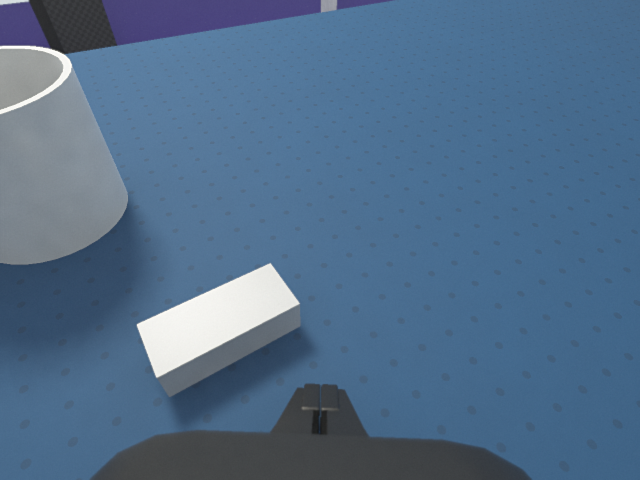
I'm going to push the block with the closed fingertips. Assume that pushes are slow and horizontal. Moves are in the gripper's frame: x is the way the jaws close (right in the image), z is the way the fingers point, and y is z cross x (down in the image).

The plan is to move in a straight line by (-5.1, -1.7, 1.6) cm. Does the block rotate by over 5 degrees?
Yes.

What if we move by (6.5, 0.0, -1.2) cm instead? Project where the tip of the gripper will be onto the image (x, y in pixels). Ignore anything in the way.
(505, 423)

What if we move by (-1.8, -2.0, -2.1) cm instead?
(268, 364)

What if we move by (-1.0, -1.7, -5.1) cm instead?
(282, 416)

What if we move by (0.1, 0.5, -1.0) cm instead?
(321, 425)
